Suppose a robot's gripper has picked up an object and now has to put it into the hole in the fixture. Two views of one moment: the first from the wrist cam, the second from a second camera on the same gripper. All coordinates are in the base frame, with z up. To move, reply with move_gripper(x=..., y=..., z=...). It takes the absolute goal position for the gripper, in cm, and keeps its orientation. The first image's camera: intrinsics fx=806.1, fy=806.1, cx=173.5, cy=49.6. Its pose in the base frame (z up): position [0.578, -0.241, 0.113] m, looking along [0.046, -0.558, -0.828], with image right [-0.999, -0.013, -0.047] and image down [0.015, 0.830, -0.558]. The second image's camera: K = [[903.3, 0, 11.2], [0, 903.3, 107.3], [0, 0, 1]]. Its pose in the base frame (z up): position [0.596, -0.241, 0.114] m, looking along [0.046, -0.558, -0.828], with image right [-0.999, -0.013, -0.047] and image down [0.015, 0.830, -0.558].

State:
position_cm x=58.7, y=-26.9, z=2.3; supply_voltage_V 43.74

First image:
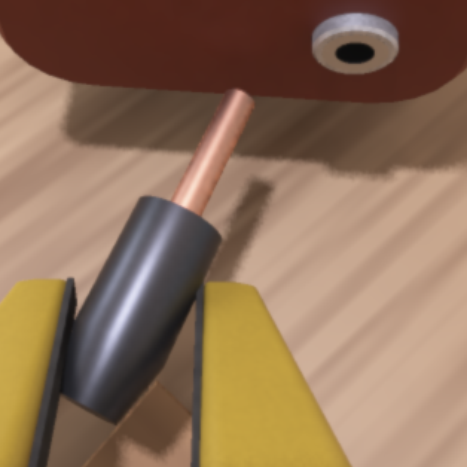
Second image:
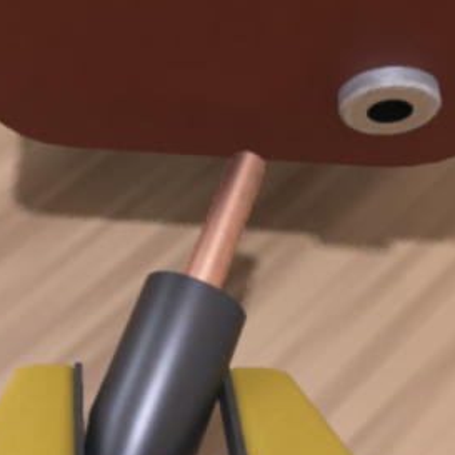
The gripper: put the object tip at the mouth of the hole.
move_gripper(x=57.4, y=-27.0, z=3.1)
